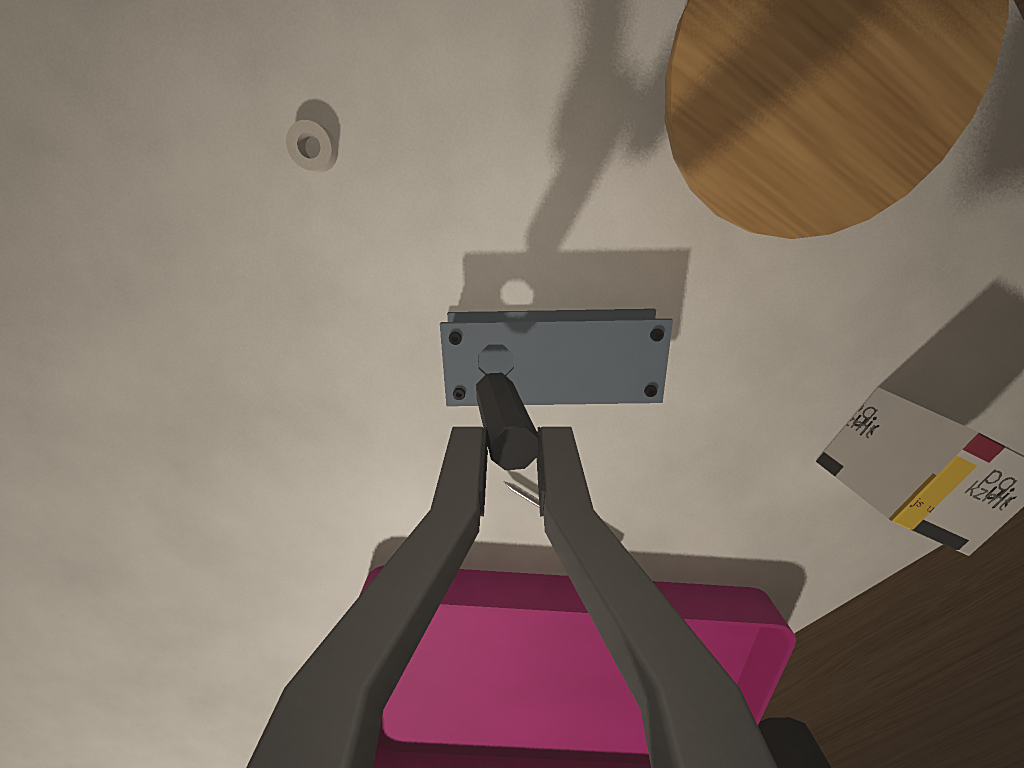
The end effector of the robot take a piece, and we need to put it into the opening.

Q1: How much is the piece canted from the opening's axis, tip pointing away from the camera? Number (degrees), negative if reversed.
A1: 1

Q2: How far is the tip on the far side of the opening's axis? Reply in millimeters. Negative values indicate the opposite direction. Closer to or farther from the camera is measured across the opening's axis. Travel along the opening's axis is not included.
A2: 4

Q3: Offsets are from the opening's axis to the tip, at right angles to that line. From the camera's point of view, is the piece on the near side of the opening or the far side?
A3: The far side.

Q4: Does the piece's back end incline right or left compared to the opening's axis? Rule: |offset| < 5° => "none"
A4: Right

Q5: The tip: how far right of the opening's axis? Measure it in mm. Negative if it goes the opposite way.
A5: 1

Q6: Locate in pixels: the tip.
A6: (494, 389)

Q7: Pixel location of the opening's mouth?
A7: (495, 361)

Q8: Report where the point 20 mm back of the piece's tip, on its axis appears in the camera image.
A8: (503, 414)

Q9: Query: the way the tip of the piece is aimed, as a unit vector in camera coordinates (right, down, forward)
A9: [-0.17, -0.36, 0.92]

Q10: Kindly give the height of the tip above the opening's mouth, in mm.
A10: 19

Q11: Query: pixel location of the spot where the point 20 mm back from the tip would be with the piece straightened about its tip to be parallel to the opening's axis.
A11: (491, 415)

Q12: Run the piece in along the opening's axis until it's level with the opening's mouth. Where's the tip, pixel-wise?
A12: (496, 371)

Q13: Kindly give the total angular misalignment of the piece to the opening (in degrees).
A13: 10
